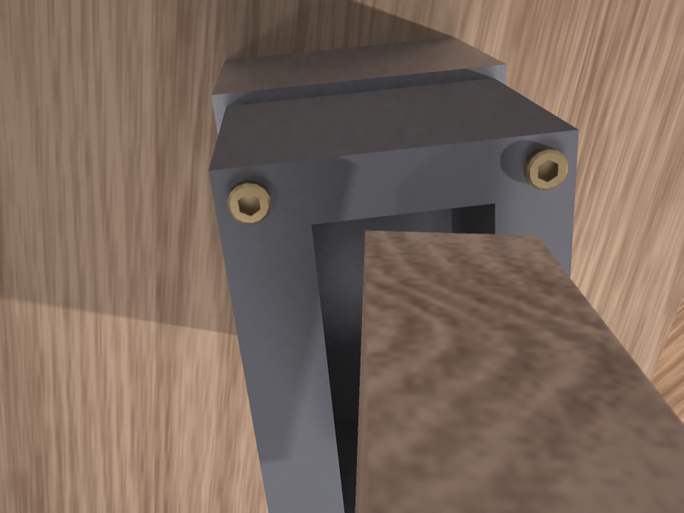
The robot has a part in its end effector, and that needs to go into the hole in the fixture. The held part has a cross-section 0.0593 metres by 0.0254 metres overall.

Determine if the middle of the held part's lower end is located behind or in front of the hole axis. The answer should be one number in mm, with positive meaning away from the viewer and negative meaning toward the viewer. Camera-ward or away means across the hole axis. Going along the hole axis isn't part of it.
-2.4
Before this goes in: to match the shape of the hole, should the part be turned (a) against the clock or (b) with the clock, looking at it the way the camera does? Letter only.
a
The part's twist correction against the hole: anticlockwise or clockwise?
The twist correction is anticlockwise.
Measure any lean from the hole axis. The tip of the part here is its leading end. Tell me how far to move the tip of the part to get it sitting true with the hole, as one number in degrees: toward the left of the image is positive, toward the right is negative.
5°
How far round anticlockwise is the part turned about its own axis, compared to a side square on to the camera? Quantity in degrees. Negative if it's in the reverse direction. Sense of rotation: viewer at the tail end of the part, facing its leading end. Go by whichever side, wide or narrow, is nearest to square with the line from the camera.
-13
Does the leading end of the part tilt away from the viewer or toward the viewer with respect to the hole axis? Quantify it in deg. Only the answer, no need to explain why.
7 deg away
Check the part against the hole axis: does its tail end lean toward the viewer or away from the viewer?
Toward
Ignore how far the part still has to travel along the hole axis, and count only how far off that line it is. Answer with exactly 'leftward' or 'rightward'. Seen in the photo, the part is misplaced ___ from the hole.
rightward
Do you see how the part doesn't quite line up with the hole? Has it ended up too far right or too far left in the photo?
It's ended up too far right.
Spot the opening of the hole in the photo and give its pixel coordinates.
(412, 378)
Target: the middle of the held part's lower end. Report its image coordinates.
(437, 406)
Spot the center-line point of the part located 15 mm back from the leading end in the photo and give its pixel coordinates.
(447, 463)
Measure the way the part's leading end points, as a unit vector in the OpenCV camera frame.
[0.02, -0.33, 0.94]
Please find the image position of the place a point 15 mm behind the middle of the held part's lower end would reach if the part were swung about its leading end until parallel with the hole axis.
(460, 470)
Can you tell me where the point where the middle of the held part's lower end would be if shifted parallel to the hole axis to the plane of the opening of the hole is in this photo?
(422, 363)
